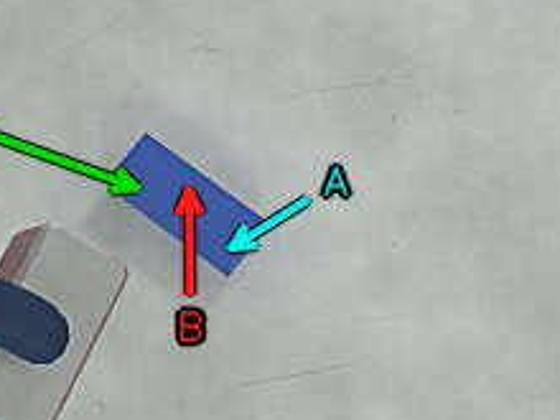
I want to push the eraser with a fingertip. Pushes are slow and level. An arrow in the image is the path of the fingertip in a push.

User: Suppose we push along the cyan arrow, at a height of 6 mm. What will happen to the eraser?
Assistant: It slides, and turns clockwise by about 25° (seen from above).
